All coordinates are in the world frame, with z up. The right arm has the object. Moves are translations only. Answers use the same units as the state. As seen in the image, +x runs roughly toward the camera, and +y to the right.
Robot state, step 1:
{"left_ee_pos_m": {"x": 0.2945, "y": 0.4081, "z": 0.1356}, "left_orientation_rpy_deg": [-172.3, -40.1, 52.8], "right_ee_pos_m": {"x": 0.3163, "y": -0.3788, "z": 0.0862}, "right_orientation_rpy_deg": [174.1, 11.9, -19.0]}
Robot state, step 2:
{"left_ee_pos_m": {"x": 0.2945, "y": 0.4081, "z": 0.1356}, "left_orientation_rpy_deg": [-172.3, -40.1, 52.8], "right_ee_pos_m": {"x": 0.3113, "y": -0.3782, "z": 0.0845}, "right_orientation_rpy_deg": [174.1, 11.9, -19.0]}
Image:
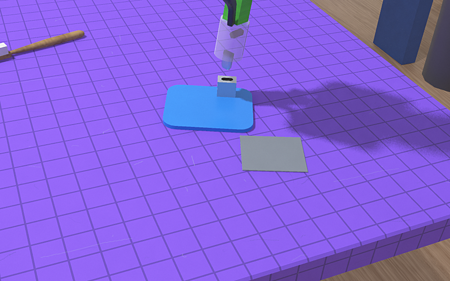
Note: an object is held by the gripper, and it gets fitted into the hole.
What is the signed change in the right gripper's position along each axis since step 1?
{"x": -0.0050, "y": 0.0006, "z": -0.0017}
